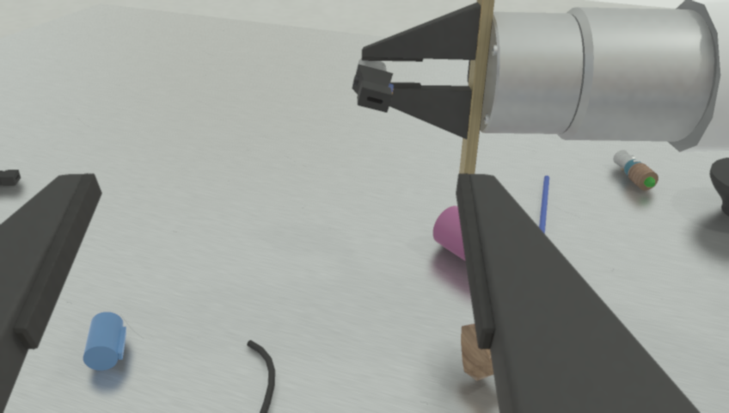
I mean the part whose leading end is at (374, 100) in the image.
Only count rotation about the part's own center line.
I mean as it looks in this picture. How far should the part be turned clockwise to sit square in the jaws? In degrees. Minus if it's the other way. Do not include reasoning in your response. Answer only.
-14

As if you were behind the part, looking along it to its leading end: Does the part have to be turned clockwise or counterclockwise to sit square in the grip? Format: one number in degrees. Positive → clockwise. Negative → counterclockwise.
14

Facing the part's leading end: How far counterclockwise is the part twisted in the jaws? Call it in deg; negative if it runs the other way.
-14
